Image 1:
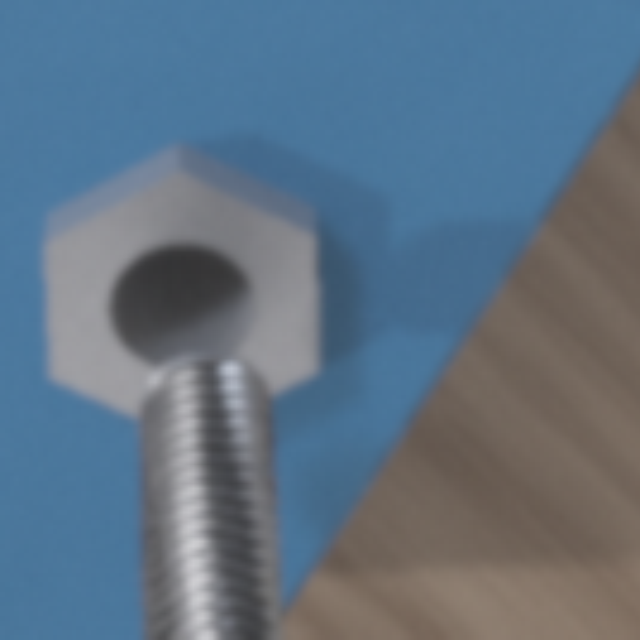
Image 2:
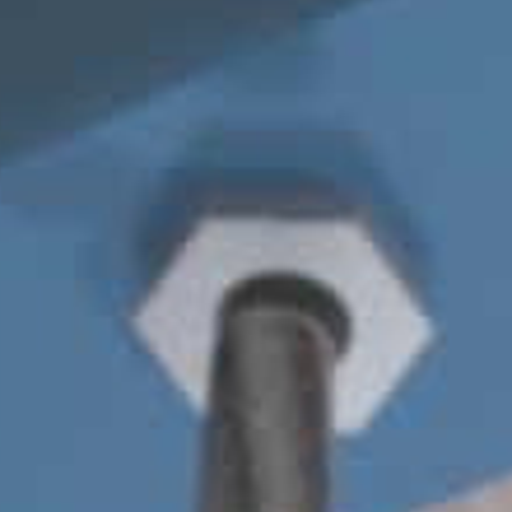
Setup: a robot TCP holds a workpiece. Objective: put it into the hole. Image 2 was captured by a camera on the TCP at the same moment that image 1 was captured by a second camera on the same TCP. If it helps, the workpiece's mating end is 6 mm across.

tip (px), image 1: (205, 398)
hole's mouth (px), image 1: (182, 307)
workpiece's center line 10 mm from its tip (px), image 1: (211, 577)
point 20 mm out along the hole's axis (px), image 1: (172, 608)
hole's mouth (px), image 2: (282, 327)
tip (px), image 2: (272, 359)
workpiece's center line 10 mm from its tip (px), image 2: (265, 494)
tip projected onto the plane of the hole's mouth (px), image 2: (279, 293)
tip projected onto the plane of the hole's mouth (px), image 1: (206, 338)
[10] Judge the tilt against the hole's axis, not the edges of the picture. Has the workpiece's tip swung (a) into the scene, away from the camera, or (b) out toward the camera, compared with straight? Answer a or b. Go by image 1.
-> b
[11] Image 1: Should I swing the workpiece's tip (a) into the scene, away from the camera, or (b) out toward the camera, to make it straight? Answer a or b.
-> a
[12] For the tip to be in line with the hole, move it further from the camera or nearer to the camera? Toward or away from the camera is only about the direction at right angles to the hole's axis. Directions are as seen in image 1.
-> nearer
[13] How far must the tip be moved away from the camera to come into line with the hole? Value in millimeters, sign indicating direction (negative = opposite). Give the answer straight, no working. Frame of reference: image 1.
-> -1.6
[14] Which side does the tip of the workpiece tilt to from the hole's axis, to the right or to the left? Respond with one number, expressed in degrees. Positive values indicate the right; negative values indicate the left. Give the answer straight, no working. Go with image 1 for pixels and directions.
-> -2
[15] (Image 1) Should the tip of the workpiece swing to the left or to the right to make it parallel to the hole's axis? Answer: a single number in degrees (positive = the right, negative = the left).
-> 2
